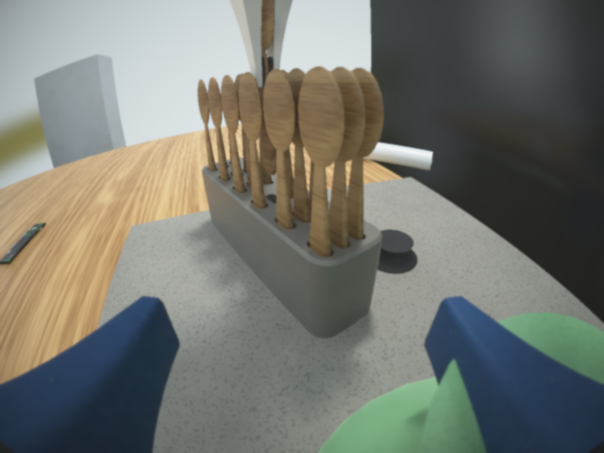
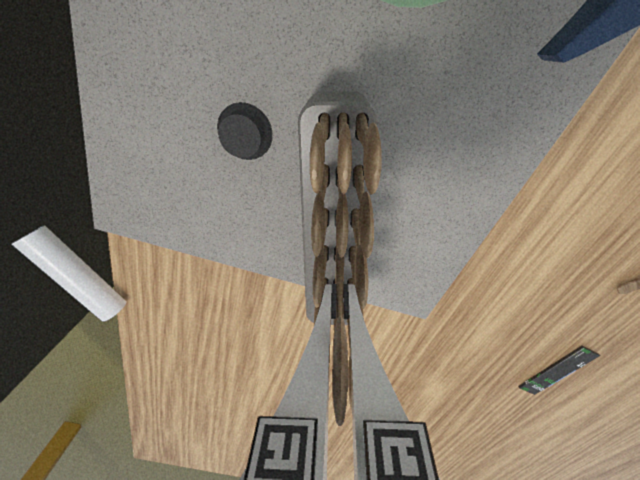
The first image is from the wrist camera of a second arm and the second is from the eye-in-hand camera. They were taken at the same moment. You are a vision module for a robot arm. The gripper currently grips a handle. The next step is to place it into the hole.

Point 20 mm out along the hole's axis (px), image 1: (271, 170)
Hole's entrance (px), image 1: (274, 198)
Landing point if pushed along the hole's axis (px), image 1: (273, 197)
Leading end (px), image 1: (271, 173)
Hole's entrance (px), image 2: (339, 218)
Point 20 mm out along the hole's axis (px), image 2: (340, 232)
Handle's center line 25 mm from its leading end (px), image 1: (268, 135)
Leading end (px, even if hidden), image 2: (339, 232)
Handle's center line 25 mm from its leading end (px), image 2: (339, 254)
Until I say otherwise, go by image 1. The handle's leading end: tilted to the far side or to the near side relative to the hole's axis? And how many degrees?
0 degrees
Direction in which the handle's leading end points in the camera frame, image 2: [0.05, -0.52, 0.85]
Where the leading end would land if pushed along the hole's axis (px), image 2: (339, 219)
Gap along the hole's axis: 18 mm
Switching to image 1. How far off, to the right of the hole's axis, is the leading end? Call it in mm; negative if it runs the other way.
-1
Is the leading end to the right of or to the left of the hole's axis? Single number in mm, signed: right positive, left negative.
-1
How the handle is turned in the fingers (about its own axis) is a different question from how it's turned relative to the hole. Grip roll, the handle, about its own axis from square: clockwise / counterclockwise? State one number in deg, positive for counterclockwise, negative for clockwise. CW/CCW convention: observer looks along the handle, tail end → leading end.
-2
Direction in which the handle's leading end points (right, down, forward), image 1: [0.03, 0.85, 0.52]
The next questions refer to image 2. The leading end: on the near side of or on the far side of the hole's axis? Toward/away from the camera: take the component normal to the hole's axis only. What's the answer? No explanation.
Far side
